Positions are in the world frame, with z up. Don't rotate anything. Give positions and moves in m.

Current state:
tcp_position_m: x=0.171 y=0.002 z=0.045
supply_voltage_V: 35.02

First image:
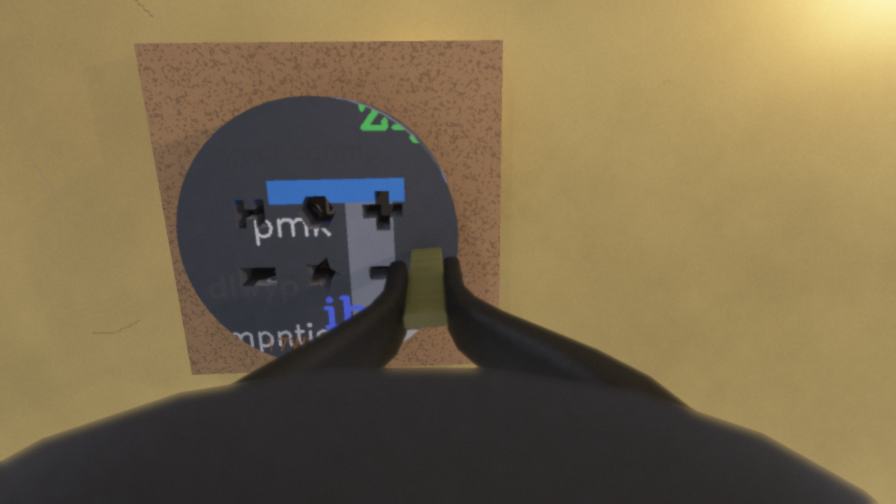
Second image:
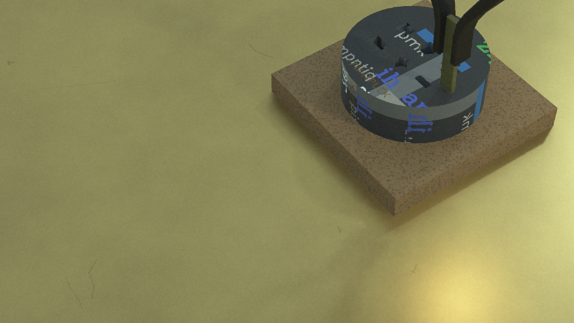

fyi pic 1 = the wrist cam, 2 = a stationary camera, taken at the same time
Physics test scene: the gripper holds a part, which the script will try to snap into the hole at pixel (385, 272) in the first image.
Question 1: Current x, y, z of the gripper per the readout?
x=0.171 y=0.002 z=0.045
